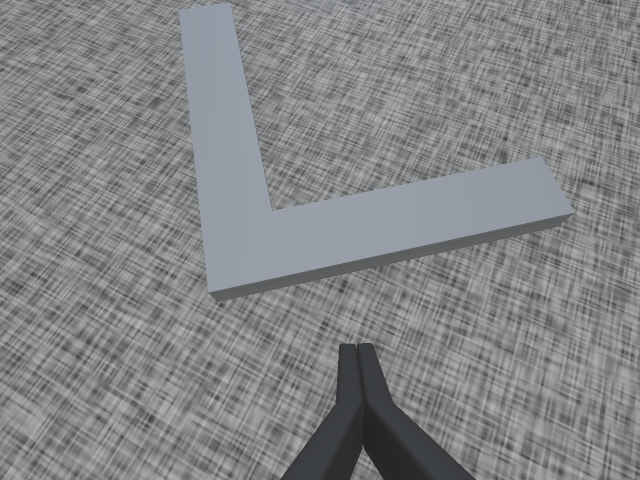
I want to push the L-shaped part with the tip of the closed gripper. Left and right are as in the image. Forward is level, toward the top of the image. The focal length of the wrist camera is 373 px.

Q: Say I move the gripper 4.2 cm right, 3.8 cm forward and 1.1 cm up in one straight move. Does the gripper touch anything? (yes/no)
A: no

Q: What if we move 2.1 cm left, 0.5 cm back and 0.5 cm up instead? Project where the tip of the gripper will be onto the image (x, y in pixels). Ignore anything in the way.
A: (282, 380)

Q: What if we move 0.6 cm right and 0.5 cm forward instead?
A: (372, 347)
